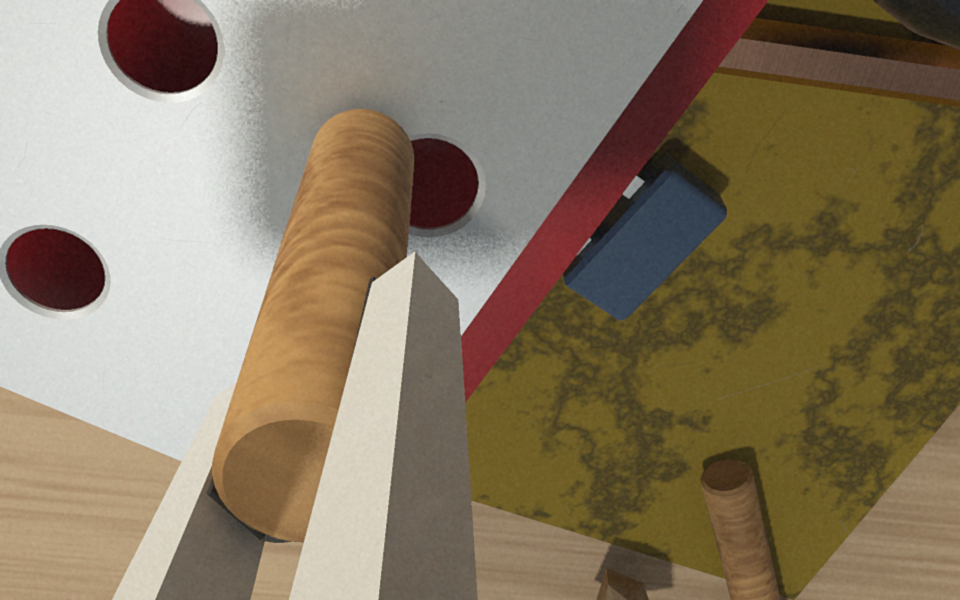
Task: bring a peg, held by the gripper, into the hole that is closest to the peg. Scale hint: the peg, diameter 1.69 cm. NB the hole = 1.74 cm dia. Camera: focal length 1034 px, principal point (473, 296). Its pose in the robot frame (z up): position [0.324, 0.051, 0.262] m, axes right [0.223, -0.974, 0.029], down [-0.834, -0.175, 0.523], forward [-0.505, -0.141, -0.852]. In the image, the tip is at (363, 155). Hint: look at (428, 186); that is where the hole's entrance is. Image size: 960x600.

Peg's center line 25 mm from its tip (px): (351, 218)
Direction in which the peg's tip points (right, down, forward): [-0.02, -0.48, 0.88]
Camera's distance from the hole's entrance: 17.9 cm
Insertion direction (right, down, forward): [-0.03, -0.52, 0.85]
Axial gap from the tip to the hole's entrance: 2.7 mm
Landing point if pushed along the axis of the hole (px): (364, 149)
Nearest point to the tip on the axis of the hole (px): (428, 193)
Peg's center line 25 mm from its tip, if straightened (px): (352, 225)
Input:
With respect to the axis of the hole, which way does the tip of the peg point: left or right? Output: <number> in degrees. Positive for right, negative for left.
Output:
1
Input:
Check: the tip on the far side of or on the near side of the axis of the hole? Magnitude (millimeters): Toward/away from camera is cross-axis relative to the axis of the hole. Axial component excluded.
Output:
5.9 mm to the near side
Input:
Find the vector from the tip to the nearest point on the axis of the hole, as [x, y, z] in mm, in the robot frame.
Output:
[-4.6, -11.9, 0.0]
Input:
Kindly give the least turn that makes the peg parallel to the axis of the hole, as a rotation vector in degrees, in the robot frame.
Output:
[1, -3, 0]
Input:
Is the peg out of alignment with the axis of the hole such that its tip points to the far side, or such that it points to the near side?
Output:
Far side
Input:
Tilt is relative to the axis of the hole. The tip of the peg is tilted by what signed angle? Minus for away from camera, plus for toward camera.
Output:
-3°
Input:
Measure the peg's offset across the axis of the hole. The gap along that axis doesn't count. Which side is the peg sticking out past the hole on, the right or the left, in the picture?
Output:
left
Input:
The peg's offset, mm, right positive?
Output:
-11.4 mm
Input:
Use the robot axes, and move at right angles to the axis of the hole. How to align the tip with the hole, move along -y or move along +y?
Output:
-y
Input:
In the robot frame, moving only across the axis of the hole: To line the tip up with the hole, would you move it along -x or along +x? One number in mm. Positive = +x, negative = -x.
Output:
-4.6
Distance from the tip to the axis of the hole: 12.8 mm
